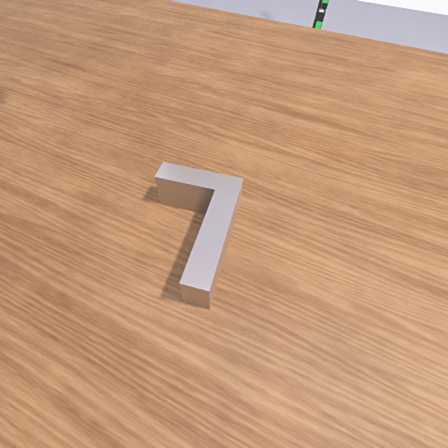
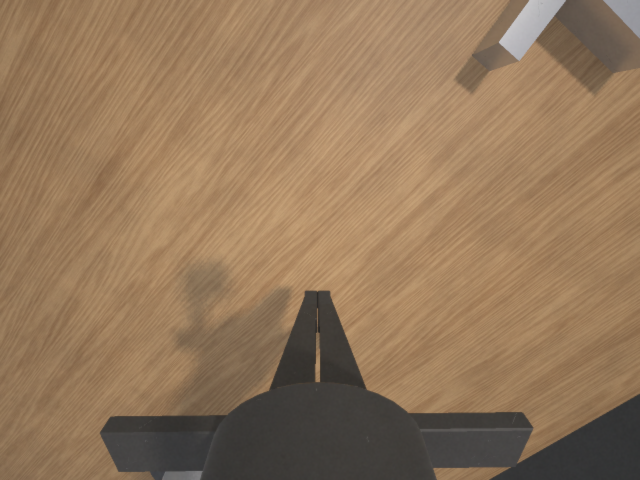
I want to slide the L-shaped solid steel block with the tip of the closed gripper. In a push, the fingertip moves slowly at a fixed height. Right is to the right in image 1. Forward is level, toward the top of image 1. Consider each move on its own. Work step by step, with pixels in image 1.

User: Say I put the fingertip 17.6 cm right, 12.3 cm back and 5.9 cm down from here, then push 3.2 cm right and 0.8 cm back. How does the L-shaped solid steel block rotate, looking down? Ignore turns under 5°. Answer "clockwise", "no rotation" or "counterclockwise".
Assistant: Center of mass: [206, 219]
Path: [165, 240] to [214, 252]
Looking along the push, its line passes 2.9 cm right of the center of mass.
Pushing on the right turns it counterclockwise.
Answer: counterclockwise

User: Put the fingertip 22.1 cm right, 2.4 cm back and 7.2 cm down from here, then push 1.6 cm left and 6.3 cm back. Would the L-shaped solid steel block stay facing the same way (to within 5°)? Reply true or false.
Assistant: Center of mass: [206, 219]
Path: [231, 159] to [212, 212]
Looking along the push, its line passes 0.1 cm left of the center of mass.
That leaves almost no lever to turn it.
Answer: true

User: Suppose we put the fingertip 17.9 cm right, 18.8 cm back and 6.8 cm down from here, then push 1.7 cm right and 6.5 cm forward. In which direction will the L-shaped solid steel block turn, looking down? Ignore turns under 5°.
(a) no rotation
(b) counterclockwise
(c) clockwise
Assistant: Center of mass: [206, 219]
Path: [158, 353] to [197, 248]
Looking along the push, its line passes 0.1 cm right of the center of mass.
That leaves almost no lever to turn it.
Answer: a

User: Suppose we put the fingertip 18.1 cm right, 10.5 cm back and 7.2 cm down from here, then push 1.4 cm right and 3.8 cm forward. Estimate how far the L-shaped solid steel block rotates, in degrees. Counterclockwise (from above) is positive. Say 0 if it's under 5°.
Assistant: Center of mass: [206, 219]
Path: [178, 229] to [199, 191]
Looking along the push, its line passes 1.7 cm left of the center of mass.
Pushing on the left turns it clockwise.
Answer: -18

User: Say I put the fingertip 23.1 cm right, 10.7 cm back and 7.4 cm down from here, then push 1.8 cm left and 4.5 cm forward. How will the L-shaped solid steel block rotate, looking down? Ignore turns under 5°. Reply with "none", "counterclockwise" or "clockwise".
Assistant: Center of mass: [206, 219]
Path: [246, 235] to [222, 191]
Looking along the push, its line passes 2.5 cm right of the center of mass.
Pushing on the right turns it counterclockwise.
Answer: counterclockwise

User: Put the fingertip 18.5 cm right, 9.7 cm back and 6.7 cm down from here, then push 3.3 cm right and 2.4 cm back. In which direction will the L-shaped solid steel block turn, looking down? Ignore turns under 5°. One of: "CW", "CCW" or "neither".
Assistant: Center of mass: [206, 219]
Path: [184, 217] to [229, 245]
Looking along the push, its line passes 0.8 cm right of the center of mass.
Pushing on the right turns it counterclockwise.
Answer: CCW

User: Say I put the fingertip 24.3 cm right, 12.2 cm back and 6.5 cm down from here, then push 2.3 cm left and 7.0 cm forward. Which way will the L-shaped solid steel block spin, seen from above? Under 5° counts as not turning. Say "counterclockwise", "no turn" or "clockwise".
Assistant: Center of mass: [206, 219]
Path: [266, 245] to [231, 174]
Looking along the push, its line passes 3.3 cm right of the center of mass.
Pushing on the right turns it counterclockwise.
Answer: counterclockwise
